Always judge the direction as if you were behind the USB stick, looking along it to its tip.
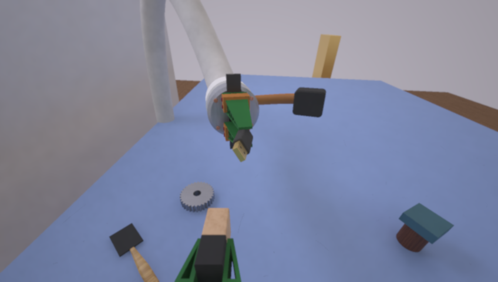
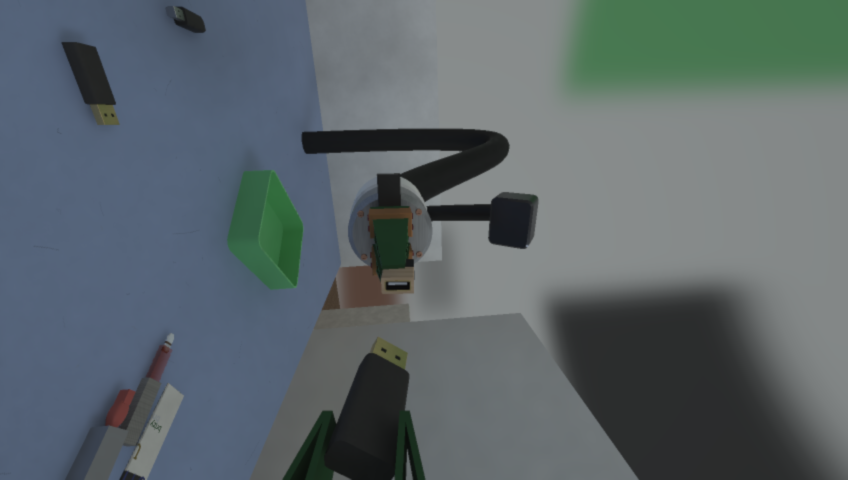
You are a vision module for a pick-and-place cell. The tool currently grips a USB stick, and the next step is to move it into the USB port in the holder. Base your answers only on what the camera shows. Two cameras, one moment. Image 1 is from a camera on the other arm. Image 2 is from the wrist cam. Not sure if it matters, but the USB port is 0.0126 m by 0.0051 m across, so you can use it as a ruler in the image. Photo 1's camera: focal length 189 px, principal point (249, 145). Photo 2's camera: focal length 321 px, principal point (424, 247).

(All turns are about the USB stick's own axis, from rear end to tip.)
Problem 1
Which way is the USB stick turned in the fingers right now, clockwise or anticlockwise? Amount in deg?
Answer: Clockwise, 30.8 deg
